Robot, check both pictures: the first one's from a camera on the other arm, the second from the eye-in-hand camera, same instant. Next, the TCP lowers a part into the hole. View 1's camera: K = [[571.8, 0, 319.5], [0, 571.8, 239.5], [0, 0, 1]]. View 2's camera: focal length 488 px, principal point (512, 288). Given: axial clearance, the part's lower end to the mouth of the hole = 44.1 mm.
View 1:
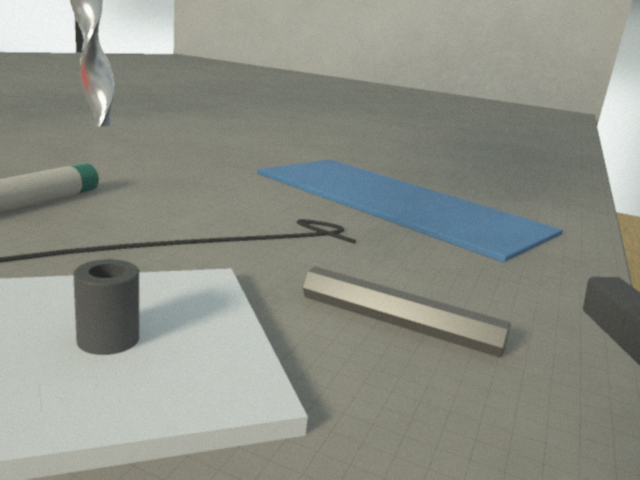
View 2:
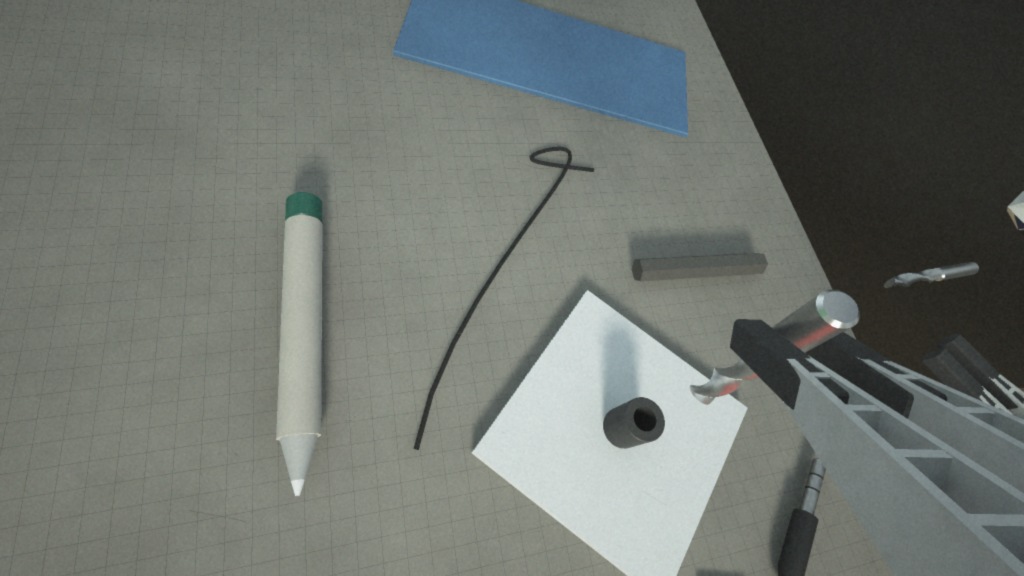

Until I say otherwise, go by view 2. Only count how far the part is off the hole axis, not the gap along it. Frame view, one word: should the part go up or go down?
down
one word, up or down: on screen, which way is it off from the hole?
up
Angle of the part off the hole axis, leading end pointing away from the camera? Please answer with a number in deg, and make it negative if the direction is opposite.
11
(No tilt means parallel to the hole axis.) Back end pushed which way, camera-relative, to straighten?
Away from the camera.
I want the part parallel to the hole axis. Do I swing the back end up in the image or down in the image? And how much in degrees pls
4° down
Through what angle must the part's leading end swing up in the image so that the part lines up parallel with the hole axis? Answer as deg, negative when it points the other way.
4
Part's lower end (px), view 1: (103, 126)
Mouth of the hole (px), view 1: (106, 270)
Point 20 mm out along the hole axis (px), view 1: (105, 208)
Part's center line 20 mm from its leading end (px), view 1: (93, 51)
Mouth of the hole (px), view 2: (645, 419)
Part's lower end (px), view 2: (699, 394)
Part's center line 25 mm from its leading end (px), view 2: (729, 375)
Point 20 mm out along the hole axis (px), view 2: (668, 410)
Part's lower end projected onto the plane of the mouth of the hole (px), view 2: (642, 416)
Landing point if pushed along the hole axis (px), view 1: (107, 268)
